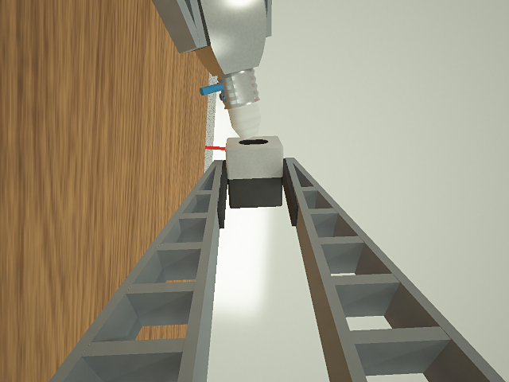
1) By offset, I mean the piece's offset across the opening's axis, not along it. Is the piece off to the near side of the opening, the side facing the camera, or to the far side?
near
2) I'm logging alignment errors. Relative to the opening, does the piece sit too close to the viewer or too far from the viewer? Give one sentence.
It sits too close to the viewer.
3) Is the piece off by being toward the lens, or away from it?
Toward the lens, 13.4 mm.
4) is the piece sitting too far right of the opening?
no
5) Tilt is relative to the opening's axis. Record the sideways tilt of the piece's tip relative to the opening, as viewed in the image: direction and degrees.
Right, 10°
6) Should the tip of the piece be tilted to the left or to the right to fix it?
The tip should be tilted to the left.
